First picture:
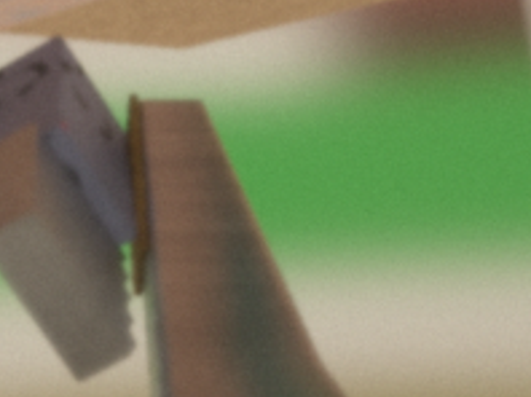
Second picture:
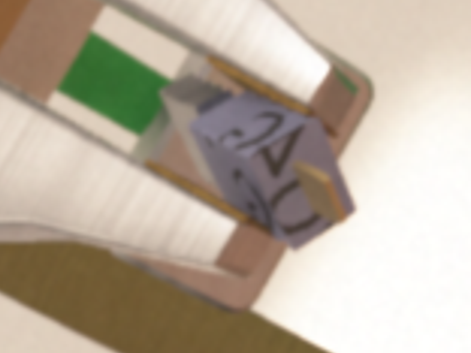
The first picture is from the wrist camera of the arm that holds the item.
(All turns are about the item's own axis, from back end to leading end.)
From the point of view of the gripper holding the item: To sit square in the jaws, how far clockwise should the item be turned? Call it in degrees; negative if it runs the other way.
31
